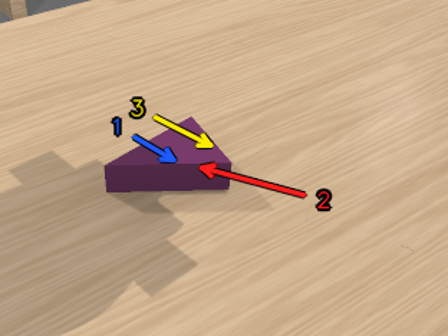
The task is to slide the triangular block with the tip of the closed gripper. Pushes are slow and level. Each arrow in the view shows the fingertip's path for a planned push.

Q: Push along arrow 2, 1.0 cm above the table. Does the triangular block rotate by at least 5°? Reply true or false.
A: false
